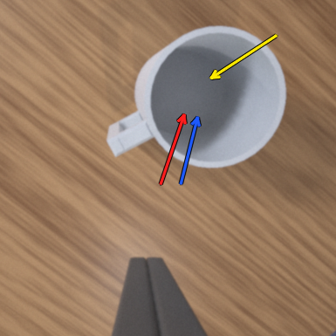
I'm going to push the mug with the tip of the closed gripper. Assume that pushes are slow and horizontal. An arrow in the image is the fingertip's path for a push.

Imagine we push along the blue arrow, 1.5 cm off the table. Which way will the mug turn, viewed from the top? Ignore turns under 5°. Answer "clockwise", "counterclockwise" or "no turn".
counterclockwise

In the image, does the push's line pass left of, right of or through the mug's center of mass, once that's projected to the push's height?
Right of it

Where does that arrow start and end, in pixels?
From [180, 183] to [197, 117]
